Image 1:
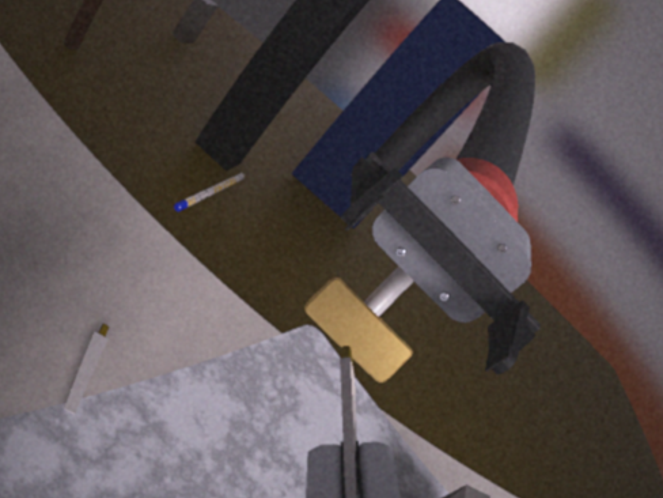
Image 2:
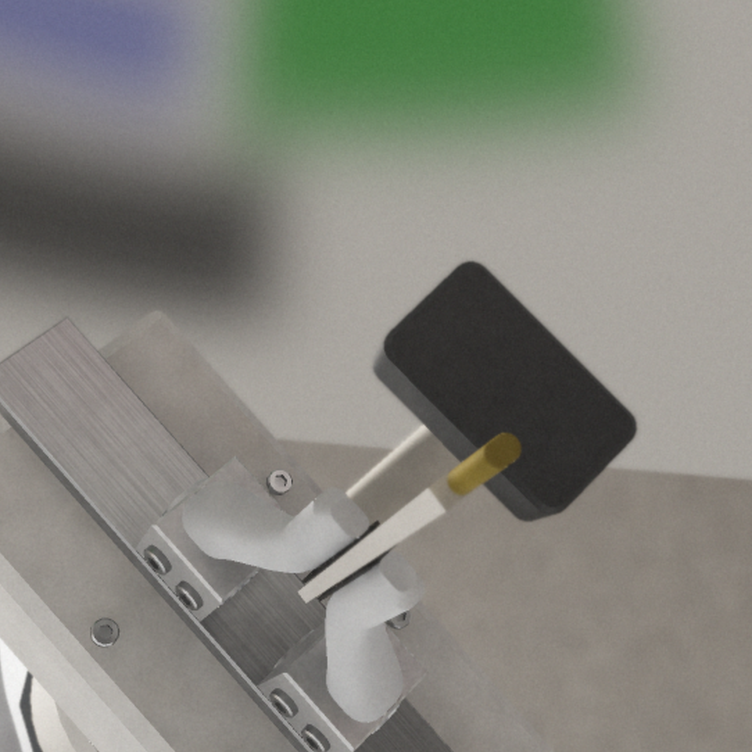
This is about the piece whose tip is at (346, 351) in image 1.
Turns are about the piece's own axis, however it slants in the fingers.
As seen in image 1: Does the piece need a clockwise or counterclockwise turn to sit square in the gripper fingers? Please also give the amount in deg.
Clockwise, 6°
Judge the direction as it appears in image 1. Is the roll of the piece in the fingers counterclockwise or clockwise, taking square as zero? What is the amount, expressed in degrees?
Counterclockwise, 6°
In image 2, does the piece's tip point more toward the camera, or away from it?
Toward
